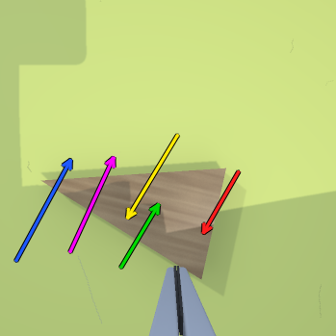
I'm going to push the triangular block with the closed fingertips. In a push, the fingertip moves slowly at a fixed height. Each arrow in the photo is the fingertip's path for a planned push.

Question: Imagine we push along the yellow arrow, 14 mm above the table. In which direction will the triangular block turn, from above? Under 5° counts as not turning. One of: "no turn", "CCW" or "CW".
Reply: CCW
